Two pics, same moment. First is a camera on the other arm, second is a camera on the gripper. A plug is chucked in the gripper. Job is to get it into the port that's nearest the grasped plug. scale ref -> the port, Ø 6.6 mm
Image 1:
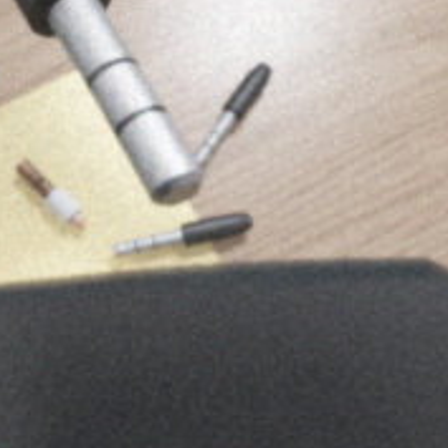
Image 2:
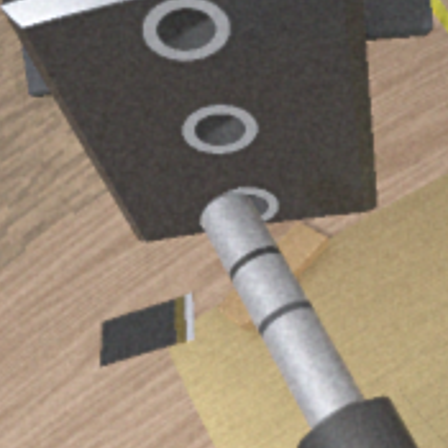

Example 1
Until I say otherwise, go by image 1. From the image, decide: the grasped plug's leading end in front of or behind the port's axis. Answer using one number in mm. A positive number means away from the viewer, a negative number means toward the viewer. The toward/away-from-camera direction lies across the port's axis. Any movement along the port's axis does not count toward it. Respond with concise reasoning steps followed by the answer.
Image 1: tip at [181, 195], port at [199, 326]
Image 2: tip at [222, 206], port at [220, 129]
Let g be the gap along the axis, d the offset away from image 1's camera, and s the offset to the right in image 1
s ≈ -0.9 mm
In image 1 it looks 14.0 mm out along the axis: 0.98 g - 0.19 d = 14.0
In image 2 it looks 8.9 mm out along the axis: 0.75 g + 0.65 d + 0.15 s = 8.9
Solving: g = 13.9 mm, d = -2.1 mm
Final answer: -2.1
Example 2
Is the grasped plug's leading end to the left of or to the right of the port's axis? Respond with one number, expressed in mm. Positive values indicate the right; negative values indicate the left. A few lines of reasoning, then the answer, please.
Tip at [181, 195], port at [199, 326]
Gap along the axis ≈ 13.9 mm
Pushed straight in, it lands at [189, 323]
Its miss has a component of 9.0 px to the left
Scale that way ≈ 9.9 px/mm
Offset = 9.0 / 9.9 = 0.9 mm
Final answer: -0.9
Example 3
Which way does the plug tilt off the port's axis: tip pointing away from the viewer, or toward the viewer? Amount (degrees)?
Toward, 4°
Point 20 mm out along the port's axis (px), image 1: [187, 150]
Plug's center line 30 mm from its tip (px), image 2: [344, 424]
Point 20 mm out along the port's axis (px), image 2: [219, 260]
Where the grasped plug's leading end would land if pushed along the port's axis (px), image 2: [223, 118]
